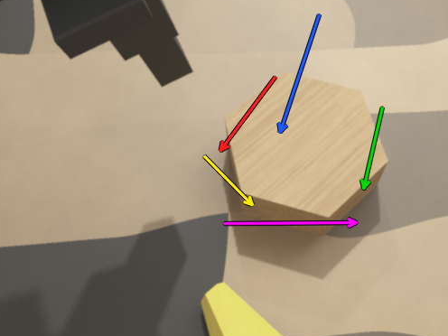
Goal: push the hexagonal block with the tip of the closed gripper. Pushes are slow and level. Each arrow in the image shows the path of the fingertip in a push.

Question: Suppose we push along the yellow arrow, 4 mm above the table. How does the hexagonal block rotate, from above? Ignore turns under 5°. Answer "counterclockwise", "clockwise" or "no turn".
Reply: counterclockwise
